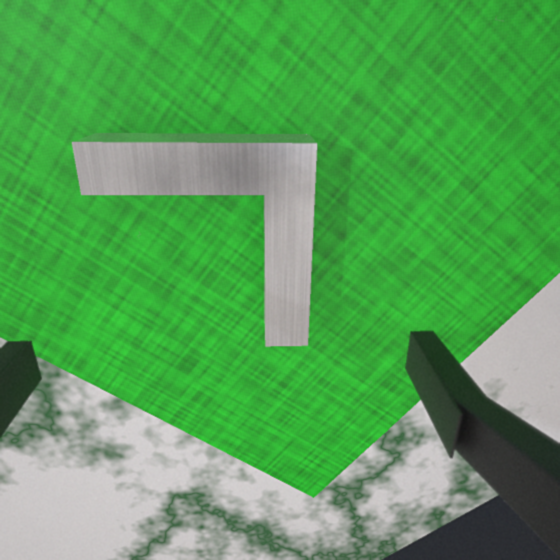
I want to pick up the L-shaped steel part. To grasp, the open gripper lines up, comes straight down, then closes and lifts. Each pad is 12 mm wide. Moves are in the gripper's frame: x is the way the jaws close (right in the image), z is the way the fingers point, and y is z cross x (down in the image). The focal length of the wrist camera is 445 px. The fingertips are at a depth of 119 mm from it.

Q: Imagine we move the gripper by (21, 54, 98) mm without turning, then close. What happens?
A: It swings in the fingers, since they grip too far from its center of mass.
